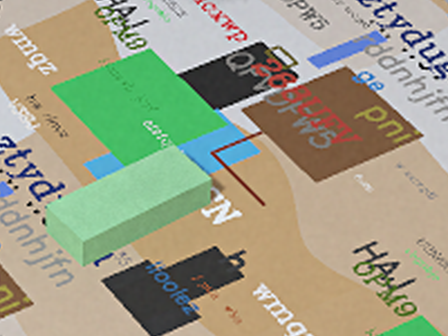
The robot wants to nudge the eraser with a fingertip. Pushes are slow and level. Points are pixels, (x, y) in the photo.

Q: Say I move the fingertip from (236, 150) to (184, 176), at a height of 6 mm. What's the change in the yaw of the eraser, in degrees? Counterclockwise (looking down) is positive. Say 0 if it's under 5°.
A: 0
